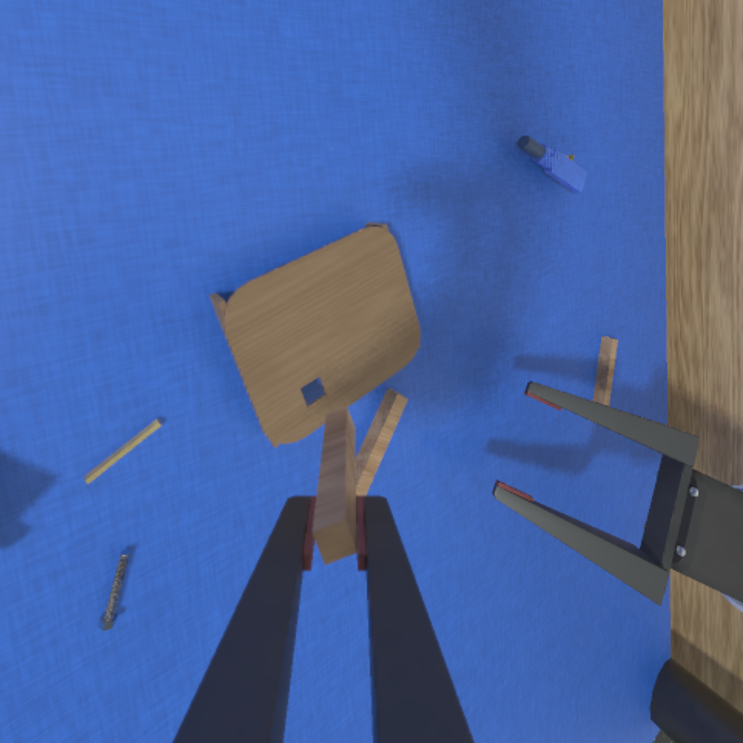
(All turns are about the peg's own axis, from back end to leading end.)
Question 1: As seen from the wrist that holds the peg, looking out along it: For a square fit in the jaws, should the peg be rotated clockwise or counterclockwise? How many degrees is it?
22° clockwise
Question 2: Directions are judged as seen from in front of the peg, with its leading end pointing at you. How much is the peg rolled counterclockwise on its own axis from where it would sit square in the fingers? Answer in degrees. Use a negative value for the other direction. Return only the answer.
-22
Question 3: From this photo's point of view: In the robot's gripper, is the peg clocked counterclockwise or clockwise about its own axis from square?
Counterclockwise
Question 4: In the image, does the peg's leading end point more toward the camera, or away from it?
Away
